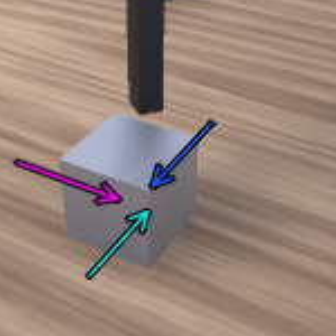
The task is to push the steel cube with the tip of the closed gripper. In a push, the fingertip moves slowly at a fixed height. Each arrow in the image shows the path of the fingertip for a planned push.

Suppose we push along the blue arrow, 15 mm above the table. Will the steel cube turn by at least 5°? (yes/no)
yes
